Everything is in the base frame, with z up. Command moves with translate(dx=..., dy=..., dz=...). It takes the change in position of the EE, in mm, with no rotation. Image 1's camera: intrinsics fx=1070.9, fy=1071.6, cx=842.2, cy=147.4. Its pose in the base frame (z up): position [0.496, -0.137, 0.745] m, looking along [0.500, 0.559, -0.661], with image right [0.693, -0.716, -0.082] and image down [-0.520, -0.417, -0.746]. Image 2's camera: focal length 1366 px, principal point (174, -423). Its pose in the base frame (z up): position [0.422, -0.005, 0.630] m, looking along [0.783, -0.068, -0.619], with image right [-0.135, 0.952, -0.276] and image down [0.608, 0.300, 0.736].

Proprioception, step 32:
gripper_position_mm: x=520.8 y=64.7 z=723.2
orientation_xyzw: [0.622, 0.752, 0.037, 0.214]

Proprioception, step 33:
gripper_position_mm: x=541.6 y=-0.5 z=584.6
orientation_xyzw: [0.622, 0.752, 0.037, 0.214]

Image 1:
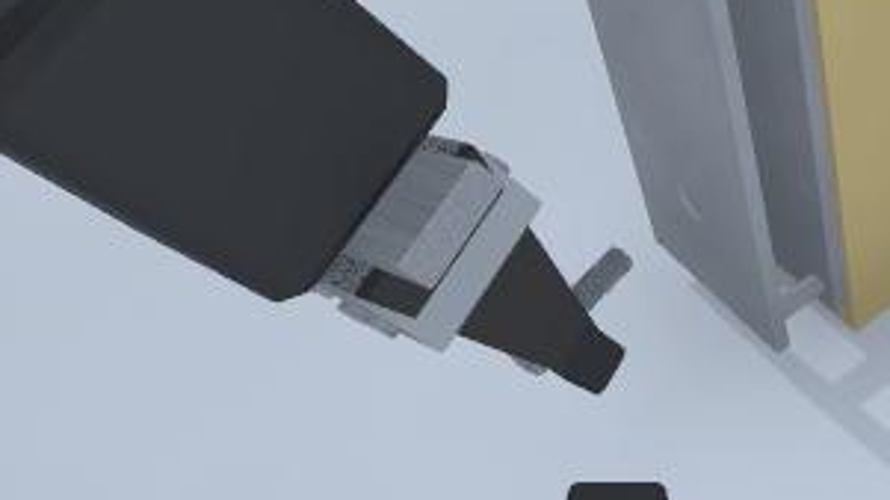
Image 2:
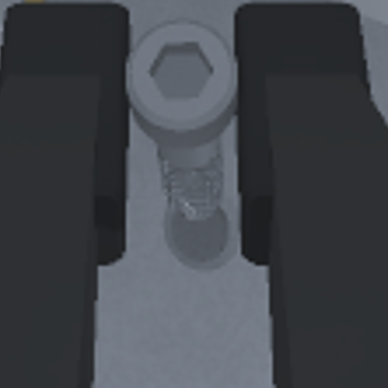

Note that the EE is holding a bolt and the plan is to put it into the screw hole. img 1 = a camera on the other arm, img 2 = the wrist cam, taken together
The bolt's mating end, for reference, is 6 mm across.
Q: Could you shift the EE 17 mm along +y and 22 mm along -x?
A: translate(dx=-22.0, dy=17.0, dz=0.0)
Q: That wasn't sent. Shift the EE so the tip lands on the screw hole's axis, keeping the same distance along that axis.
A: translate(dx=0.4, dy=5.1, dz=-2.2)
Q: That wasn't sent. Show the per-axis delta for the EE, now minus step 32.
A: x=20.8 y=-65.2 z=-138.6
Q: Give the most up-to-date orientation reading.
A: [0.622, 0.752, 0.037, 0.214]
